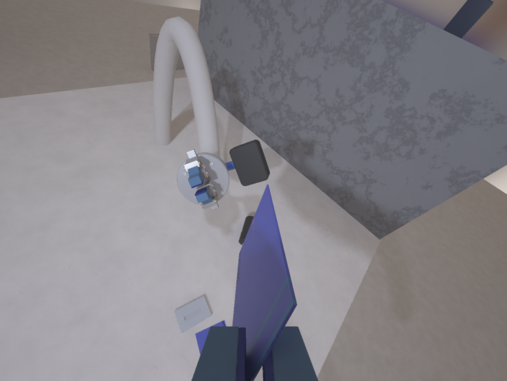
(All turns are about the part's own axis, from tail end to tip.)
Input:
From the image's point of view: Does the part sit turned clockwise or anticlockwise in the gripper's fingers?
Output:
clockwise
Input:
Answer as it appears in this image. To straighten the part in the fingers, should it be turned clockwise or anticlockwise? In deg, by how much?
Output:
anticlockwise, 20°
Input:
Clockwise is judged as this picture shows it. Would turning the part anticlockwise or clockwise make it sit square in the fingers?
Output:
anticlockwise
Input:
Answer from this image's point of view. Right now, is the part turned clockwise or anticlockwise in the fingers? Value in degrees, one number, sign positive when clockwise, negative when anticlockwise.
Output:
20
